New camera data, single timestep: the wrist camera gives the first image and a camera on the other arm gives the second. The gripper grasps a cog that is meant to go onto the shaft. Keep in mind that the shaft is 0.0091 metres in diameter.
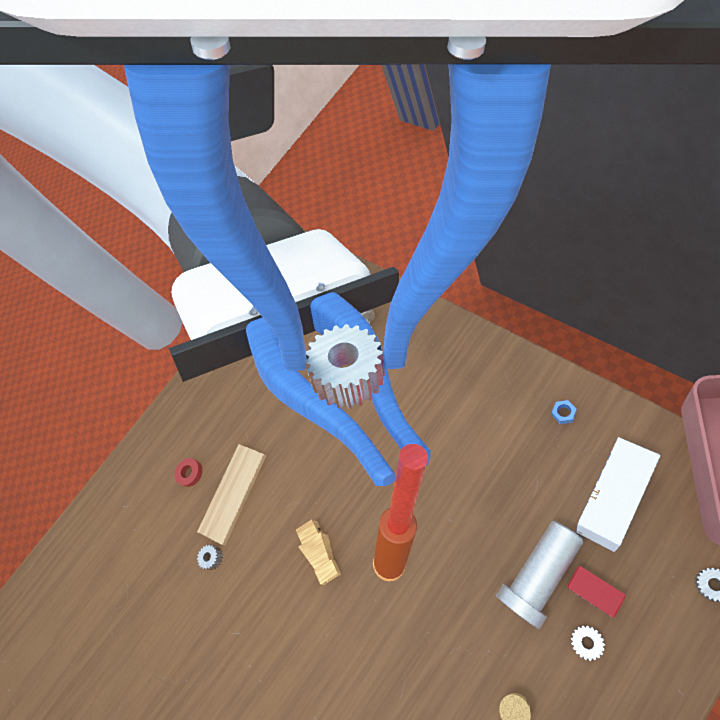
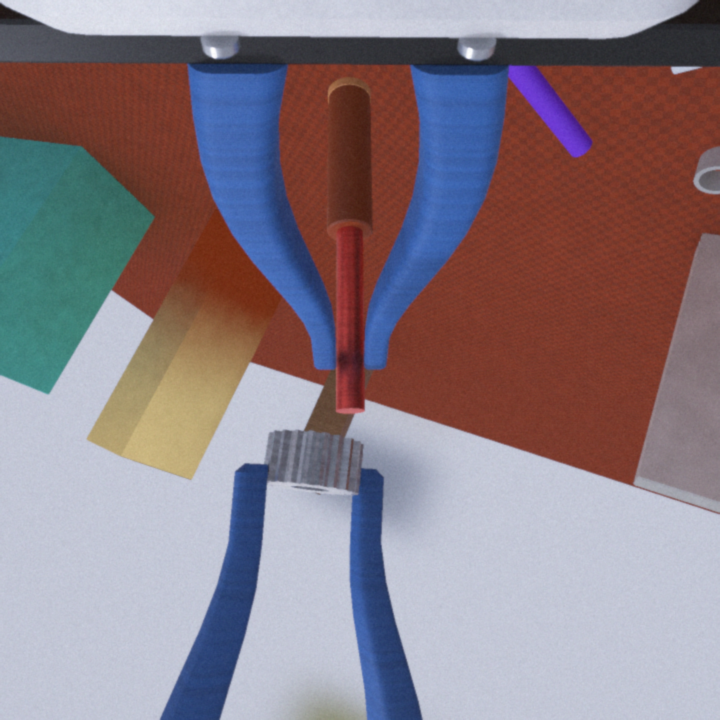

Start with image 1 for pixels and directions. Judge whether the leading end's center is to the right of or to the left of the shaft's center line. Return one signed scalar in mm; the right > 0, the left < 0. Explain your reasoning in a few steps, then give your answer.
Leading end at (347, 376), shaft at (413, 456)
Gap along the axis ≈ 12.9 mm
Pushed straight on, it lands at (347, 397)
Its miss has a component of 71.4 px to the left
Scale that way ≈ 3.0 px/mm
Offset = 71.4 / 3.0 = 23.8 mm
So: -23.8

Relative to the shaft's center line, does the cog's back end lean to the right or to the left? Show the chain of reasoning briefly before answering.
Leading end at (347, 376)
10 mm back along its center line: (344, 358)
If it were straight, that would be at (348, 358)
The difference has a component of 3.8 px to the left
At about 3.21 px/mm, that's 3.8 / 3.21 = 1.2 mm
Its back end leans asin(1.2 / 10) = 7° that way, so its leading end points to the right
So: Left

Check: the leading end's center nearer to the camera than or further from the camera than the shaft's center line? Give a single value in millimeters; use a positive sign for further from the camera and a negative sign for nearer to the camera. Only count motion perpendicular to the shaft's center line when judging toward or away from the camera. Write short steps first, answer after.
Image 1: leading end at (347, 376), shaft at (413, 456)
Image 2: leading end at (316, 439), shaft at (350, 411)
Let g be the gap along the axis, d the offset away from image 1's camera, and s the offset to the right in image 1
s ≈ -23.8 mm
In image 1 it looks 19.9 mm out along the axis: 0.46 g + 0.88 d + 0.13 s = 19.9
In image 2 it looks 7.2 mm out along the axis: 0.98 g - 0.15 d + 0.1 s = 7.2
Solving: g = 12.8 mm, d = 19.5 mm
So: 19.5
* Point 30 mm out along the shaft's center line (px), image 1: (424, 407)
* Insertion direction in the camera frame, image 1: [-0.02, 0.60, 0.80]
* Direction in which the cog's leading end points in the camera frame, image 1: [0.10, 0.58, 0.81]
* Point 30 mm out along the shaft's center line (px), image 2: (350, 510)
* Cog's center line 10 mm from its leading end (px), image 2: (311, 480)
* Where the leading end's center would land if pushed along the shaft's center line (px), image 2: (317, 390)
